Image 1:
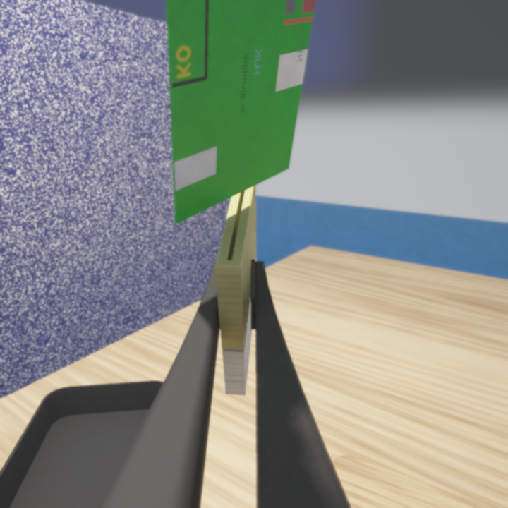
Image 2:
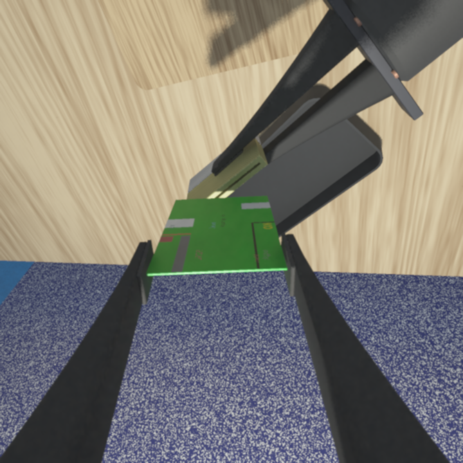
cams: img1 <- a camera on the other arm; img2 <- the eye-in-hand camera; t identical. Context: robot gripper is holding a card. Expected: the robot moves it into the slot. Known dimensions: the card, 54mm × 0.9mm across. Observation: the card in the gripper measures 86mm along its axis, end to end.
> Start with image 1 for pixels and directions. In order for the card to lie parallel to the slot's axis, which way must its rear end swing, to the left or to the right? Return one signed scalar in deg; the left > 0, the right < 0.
5
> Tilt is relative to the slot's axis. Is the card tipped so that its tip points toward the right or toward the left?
Its tip points toward the left.
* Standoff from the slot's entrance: 5.6 mm
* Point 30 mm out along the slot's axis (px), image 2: [225, 214]
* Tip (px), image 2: [221, 198]
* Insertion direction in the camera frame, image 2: [-0.03, -0.50, 0.86]
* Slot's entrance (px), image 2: [224, 191]
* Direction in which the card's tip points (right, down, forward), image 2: [0.00, -0.41, 0.91]
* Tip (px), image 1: [238, 193]
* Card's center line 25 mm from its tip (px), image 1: [243, 121]
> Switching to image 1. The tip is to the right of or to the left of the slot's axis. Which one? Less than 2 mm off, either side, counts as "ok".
ok
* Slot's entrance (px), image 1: [238, 211]
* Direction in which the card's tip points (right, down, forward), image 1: [-0.09, 0.77, 0.64]
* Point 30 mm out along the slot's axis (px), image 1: [235, 123]
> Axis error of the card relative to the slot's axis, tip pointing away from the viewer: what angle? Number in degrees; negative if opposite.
3
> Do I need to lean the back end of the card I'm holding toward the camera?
No.
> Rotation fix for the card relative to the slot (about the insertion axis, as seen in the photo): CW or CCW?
CCW
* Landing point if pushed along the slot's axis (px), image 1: [239, 207]
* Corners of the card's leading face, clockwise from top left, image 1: [178, 221], [284, 169], [286, 170], [180, 222]
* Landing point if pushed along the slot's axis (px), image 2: [221, 194]
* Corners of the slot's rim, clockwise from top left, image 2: [191, 216], [257, 163], [259, 165], [192, 218]
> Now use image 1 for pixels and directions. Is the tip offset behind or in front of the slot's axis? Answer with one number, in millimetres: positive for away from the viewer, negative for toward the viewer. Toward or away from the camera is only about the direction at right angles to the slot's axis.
2.5
